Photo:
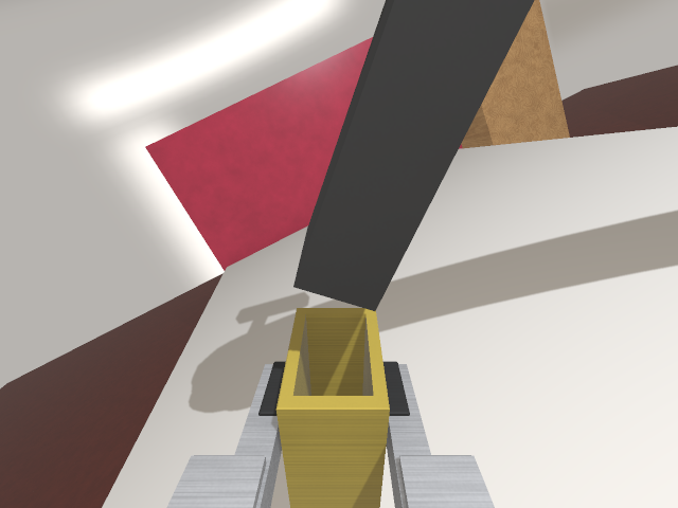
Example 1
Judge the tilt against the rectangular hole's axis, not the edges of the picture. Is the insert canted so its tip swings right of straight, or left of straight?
Left

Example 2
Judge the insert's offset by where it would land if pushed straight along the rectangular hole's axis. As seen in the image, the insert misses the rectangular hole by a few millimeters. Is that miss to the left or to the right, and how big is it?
To the right, 0.9 mm

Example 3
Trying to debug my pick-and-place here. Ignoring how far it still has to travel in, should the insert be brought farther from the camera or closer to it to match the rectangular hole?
Closer
